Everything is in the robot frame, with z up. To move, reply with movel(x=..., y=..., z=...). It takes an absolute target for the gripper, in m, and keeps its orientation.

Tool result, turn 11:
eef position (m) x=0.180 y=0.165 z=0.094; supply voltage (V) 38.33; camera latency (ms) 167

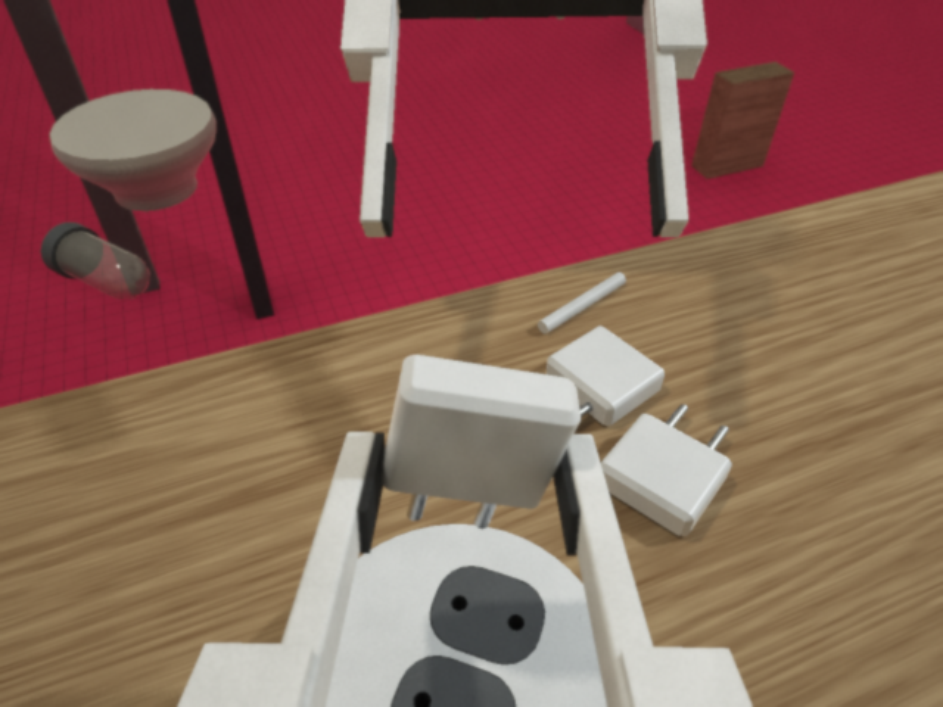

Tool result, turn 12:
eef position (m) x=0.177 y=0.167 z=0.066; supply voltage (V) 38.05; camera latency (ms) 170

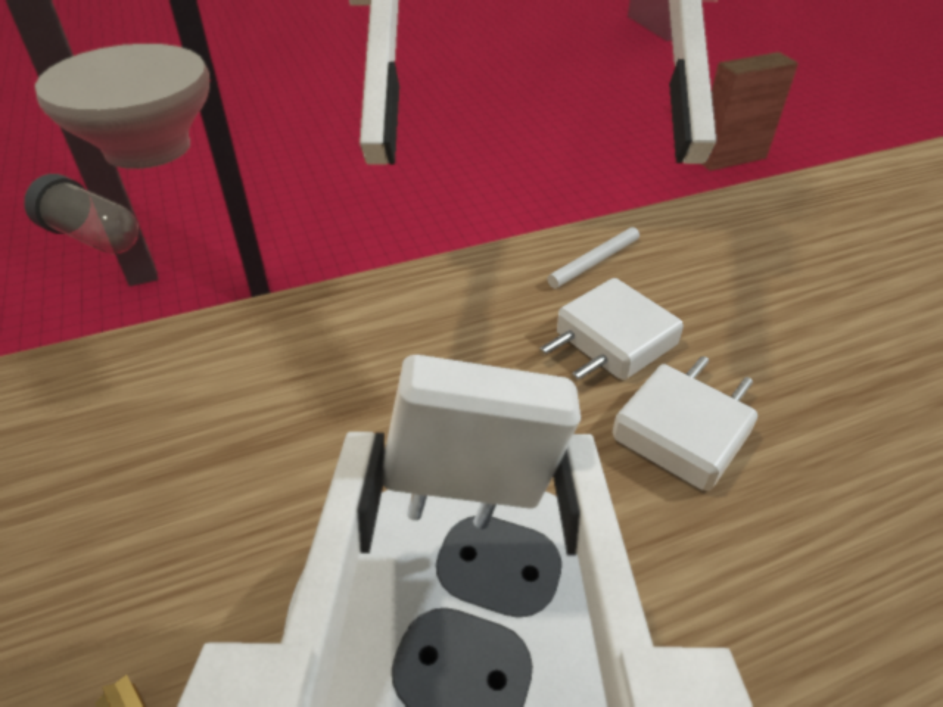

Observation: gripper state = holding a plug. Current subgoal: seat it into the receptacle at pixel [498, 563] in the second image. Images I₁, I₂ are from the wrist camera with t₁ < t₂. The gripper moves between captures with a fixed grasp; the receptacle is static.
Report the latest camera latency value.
170 ms

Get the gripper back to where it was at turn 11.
movel(x=0.180, y=0.165, z=0.094)

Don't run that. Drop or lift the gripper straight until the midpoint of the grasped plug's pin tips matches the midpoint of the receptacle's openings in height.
movel(x=0.177, y=0.167, z=0.050)

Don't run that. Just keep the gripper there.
movel(x=0.177, y=0.167, z=0.066)
